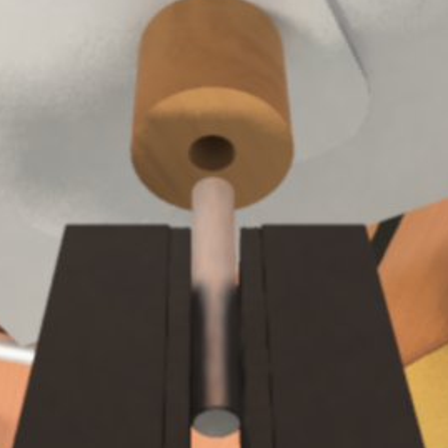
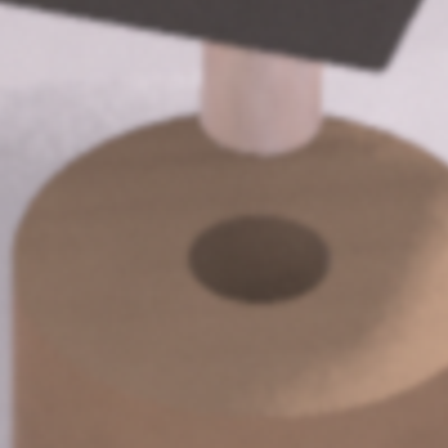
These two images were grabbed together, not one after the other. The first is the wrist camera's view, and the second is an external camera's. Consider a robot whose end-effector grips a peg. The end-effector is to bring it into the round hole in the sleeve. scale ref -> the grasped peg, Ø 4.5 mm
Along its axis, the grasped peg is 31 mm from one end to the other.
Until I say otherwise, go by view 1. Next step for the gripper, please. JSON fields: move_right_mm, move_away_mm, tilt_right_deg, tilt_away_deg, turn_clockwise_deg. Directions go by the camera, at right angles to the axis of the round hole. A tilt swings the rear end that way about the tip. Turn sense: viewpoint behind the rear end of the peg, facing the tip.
{"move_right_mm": -0.1, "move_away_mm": 0.0, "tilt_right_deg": 0, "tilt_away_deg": 2, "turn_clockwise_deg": 0}
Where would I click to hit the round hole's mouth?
(212, 153)
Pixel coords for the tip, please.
(213, 191)
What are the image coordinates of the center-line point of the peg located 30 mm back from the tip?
(216, 414)
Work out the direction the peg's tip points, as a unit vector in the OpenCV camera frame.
[0.00, -0.63, 0.77]
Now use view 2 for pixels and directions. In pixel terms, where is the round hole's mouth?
(259, 259)
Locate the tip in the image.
(260, 121)
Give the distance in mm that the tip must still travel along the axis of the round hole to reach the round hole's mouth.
6.5 mm
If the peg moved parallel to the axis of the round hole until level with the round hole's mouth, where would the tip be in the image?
(258, 259)
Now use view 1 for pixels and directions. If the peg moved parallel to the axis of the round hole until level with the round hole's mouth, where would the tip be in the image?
(212, 153)
